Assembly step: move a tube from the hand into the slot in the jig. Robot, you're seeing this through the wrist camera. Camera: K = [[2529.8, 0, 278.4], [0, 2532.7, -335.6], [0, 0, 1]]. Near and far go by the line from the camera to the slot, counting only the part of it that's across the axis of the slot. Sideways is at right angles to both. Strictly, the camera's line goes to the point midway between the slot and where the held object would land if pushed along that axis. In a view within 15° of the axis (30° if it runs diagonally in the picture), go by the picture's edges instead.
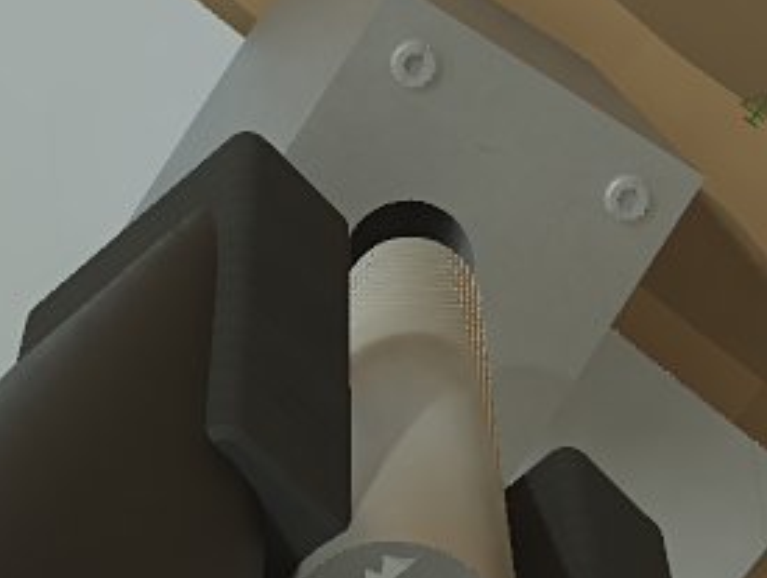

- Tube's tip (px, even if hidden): [411, 305]
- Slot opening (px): [407, 266]
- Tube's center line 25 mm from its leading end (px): [408, 361]
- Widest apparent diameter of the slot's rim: 135 px
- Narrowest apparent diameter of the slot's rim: 130 px
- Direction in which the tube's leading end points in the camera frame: [0.06, 0.09, 0.99]
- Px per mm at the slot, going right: 10.8
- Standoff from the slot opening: 19.6 mm
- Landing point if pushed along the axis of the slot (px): [381, 240]
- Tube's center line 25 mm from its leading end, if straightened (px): [457, 408]
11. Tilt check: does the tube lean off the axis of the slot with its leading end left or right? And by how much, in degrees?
4° right
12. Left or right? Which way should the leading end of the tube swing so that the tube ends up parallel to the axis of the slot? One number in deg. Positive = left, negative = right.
4
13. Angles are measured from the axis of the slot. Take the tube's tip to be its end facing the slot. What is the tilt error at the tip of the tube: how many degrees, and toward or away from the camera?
11° away from the camera
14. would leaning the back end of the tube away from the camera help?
yes
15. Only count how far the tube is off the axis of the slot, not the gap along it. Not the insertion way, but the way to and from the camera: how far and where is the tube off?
3.3 mm too close to the camera
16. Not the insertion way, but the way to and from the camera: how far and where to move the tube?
3.3 mm farther from the camera
